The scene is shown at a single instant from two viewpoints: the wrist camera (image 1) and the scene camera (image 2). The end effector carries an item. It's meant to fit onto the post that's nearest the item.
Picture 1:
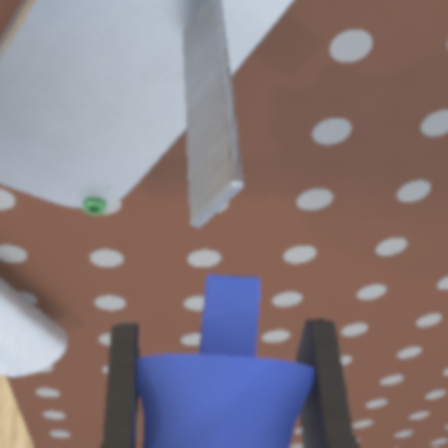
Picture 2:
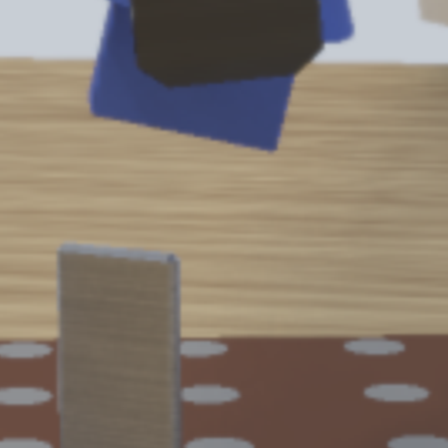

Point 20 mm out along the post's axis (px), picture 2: x=114, y=20
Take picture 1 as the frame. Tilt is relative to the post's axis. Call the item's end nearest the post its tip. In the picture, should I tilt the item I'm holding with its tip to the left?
Yes
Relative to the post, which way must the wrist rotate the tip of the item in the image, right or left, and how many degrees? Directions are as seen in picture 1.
Left, 8 degrees
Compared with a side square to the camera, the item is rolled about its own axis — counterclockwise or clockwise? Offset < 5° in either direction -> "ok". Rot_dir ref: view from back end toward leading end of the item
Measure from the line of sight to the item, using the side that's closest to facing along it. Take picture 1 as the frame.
ok
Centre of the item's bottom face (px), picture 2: x=180, y=124
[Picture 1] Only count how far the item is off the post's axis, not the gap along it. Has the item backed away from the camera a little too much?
Yes
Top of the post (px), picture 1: x=216, y=207
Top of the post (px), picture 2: x=117, y=248
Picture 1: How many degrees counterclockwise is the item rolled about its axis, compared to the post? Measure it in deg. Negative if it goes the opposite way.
+30
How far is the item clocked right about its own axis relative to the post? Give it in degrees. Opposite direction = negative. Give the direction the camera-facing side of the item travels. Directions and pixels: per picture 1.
-30
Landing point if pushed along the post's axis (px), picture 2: x=182, y=244
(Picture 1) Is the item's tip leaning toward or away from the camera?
It's leaning toward the camera.
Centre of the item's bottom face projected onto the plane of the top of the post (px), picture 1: x=224, y=230
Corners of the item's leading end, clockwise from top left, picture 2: x=87, y=94, x=269, y=132, x=276, y=154, x=89, y=115
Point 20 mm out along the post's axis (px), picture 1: x=225, y=335
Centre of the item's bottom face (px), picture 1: x=229, y=293
